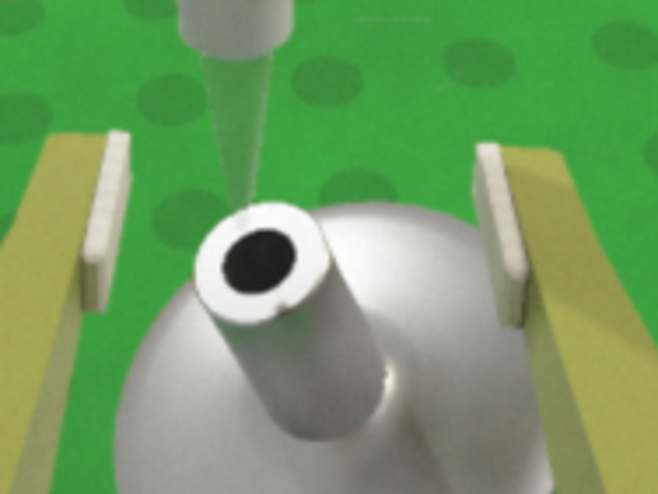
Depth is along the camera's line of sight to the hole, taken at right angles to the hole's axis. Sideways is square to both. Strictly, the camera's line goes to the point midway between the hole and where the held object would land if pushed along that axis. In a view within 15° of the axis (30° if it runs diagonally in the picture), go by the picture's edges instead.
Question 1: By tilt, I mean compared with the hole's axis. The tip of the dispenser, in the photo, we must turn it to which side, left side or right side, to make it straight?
right
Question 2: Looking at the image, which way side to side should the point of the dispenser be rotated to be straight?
Right
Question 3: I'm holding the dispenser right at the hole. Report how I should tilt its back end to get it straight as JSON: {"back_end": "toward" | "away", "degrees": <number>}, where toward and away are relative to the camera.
{"back_end": "toward", "degrees": 5.6}
